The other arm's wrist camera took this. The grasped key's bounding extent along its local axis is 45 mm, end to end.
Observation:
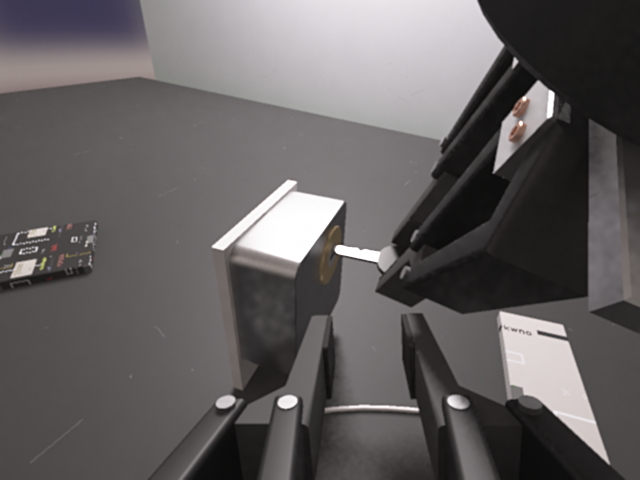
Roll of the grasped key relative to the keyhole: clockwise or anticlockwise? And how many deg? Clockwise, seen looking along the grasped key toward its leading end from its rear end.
Can't tell exactly from this view: somewhere between 12 degrees clockwise and 25 degrees anticlockwise. I'd look again from closer, or from another side.
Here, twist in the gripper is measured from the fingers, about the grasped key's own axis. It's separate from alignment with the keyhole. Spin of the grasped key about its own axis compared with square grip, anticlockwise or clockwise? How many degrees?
Unclear from this view: probably between 32 degrees clockwise and 4 degrees anticlockwise. A closer look or another angle would help.
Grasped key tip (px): (333, 249)
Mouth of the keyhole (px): (332, 255)
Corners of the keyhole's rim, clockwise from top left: (334, 249), (334, 253), (330, 261), (330, 257)
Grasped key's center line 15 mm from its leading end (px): (362, 255)
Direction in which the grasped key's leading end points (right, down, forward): [-0.95, -0.19, 0.25]
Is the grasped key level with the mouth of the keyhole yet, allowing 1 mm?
Yes
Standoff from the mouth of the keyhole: 0.2 mm
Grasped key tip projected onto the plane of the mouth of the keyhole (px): (333, 248)
